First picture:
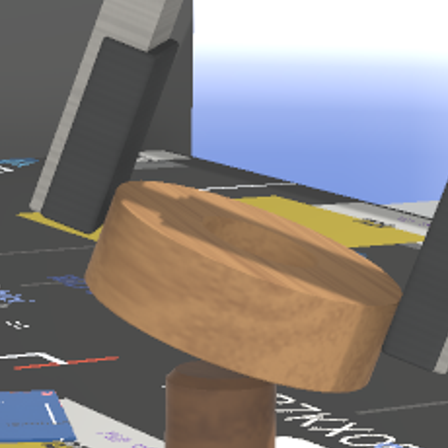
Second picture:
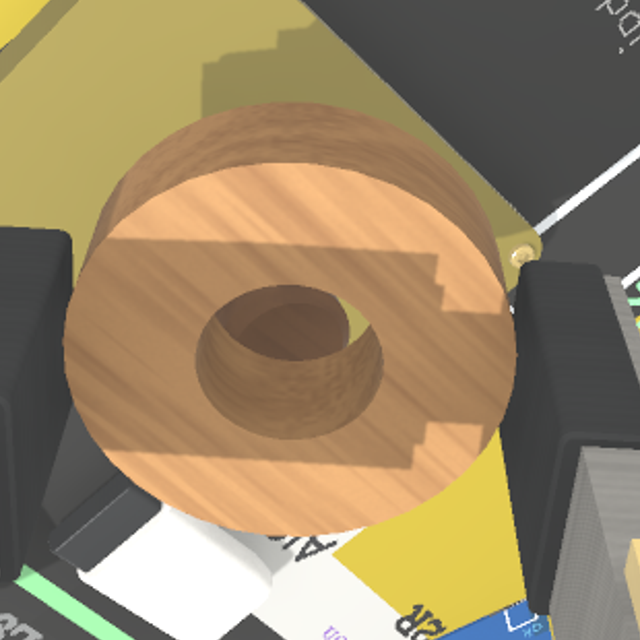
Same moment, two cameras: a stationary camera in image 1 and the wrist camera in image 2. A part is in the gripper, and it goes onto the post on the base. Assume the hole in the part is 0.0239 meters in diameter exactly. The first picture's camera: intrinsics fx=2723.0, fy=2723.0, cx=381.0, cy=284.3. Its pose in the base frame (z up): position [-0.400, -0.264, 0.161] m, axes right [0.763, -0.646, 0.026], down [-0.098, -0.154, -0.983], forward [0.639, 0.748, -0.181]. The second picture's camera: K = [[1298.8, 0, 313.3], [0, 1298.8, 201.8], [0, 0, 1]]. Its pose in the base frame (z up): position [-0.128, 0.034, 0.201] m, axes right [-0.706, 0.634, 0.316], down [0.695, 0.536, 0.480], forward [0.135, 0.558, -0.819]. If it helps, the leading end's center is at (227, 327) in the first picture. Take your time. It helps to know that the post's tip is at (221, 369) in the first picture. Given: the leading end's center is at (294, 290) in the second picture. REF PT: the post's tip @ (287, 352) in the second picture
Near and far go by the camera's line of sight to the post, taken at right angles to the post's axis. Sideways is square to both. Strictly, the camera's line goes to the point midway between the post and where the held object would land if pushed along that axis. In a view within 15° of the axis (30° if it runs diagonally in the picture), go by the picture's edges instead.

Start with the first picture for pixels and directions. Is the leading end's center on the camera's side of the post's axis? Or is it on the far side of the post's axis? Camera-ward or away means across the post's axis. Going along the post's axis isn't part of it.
Camera's side
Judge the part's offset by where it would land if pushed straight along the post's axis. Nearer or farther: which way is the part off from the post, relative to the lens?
Nearer
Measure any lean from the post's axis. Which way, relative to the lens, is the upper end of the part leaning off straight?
Toward the lens
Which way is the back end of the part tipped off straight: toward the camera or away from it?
The back end is tipped toward the camera.
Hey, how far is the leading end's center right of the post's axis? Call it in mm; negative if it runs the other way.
1
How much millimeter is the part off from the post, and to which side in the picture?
1 mm to the right
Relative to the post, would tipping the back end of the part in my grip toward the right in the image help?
No
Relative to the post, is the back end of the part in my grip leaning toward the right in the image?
Yes
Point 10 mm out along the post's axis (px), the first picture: (222, 319)
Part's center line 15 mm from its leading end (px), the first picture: (255, 255)
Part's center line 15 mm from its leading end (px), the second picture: (290, 352)
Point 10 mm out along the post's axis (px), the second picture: (307, 390)
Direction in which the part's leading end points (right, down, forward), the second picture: [0.02, -0.47, 0.88]
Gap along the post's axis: 13 mm
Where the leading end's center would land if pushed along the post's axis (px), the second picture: (268, 244)
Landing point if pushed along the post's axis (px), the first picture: (226, 392)
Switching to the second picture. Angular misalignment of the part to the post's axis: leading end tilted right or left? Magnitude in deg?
Right, 17°
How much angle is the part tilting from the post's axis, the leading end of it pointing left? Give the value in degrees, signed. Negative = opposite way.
-17
